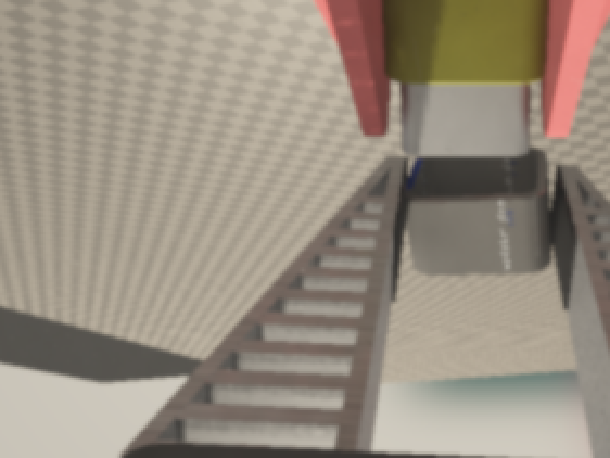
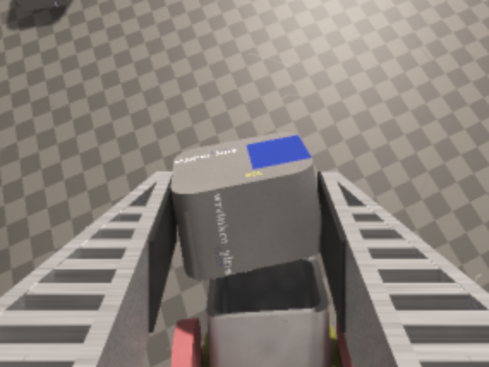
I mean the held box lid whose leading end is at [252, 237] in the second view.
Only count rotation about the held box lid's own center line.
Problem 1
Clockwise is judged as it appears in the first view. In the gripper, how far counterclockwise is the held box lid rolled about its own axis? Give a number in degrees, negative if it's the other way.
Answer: -6

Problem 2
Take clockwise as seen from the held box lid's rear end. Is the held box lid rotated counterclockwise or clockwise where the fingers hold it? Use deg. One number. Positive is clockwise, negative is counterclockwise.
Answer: -6
